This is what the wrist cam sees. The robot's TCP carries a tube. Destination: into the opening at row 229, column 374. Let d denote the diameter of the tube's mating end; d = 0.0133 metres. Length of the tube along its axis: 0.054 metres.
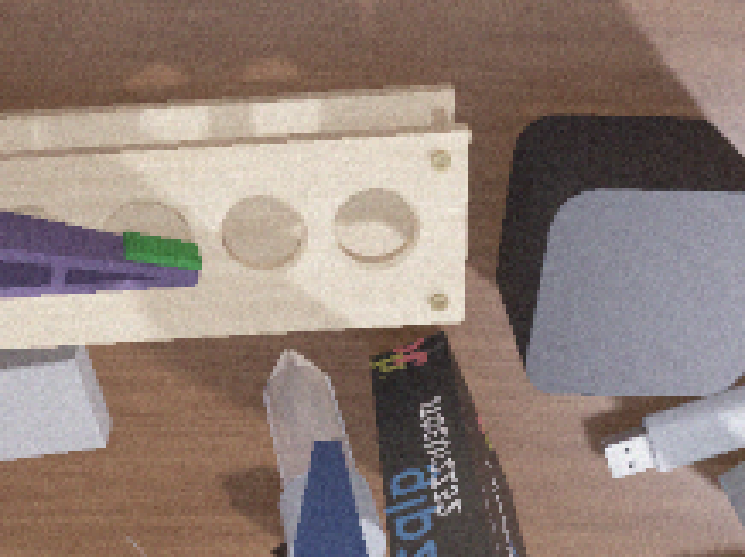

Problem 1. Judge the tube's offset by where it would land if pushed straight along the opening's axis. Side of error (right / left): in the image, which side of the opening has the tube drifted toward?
Left
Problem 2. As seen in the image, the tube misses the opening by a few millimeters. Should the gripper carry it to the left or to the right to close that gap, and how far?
To the right, 19 mm
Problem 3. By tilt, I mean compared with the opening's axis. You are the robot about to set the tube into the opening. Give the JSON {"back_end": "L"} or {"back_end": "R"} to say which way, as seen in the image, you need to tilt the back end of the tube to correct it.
{"back_end": "L"}
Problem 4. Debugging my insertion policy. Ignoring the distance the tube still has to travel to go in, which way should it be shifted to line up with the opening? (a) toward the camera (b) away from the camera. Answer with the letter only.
a
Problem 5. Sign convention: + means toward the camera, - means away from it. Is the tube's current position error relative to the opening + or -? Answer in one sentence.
The error is -.
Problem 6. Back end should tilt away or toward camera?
toward
